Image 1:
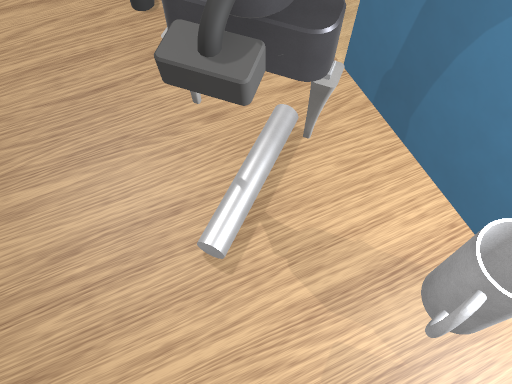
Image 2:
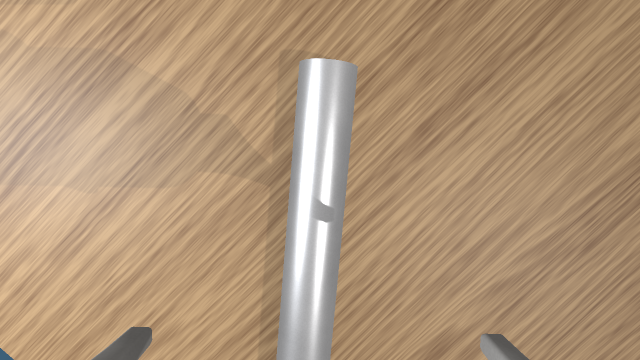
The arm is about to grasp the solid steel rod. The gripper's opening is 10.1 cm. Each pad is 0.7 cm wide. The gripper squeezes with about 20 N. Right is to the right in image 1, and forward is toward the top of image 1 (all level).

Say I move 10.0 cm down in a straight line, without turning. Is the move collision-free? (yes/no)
yes
